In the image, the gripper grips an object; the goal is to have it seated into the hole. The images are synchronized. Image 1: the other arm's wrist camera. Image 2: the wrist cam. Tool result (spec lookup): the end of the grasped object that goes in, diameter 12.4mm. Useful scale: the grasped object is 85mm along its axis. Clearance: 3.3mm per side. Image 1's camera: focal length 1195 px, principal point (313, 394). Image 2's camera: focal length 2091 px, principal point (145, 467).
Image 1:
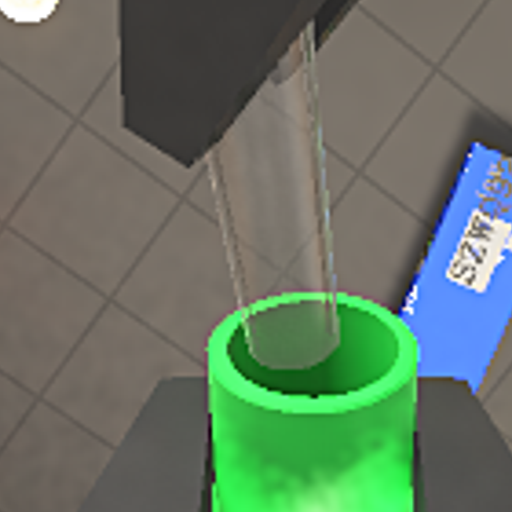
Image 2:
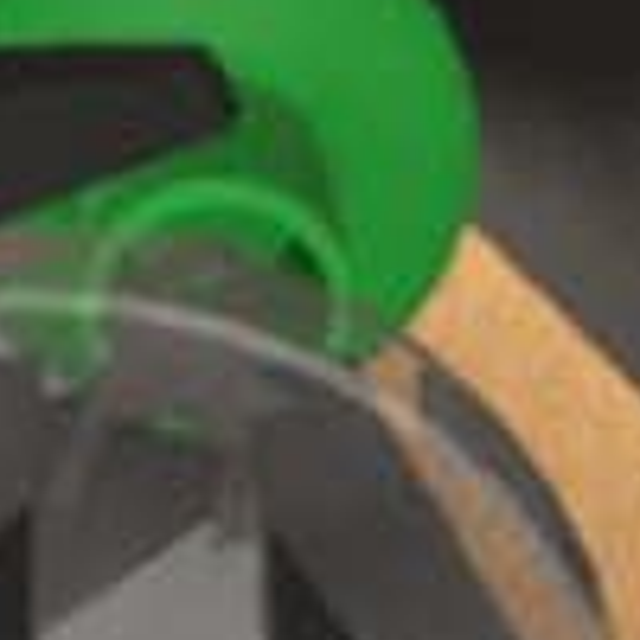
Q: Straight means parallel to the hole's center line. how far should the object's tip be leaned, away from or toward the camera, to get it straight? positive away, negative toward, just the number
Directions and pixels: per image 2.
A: -5°

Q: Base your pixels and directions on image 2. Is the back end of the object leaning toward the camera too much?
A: Yes

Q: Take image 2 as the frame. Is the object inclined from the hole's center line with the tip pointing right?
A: yes

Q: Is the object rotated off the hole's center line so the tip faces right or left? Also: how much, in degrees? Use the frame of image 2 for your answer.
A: right, 6°

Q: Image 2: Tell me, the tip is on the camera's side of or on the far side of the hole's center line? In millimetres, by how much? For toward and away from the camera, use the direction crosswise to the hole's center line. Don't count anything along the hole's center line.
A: camera's side, 2.0 mm

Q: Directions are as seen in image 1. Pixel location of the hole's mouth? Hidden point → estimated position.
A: (313, 346)

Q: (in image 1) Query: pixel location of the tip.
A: (293, 341)

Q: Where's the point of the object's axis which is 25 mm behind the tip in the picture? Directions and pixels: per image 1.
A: (262, 135)

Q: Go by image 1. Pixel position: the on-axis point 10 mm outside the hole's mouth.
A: (313, 267)

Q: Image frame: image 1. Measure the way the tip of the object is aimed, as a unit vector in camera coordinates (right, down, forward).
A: [0.11, 0.76, 0.64]

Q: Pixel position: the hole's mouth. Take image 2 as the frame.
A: (217, 313)

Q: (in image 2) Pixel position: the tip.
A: (205, 295)

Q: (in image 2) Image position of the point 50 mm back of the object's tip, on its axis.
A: (141, 536)

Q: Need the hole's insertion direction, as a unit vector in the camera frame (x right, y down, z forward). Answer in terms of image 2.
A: [0.00, -0.43, 0.90]

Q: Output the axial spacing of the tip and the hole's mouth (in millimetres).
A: 0.8 mm

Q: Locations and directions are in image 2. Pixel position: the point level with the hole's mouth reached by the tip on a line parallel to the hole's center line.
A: (205, 292)

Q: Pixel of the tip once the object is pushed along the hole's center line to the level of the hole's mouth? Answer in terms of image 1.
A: (293, 347)

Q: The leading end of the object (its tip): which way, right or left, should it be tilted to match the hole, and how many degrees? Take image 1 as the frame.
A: Left, 6°

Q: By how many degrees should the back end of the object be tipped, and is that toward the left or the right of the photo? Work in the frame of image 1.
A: 6°, toward the right.
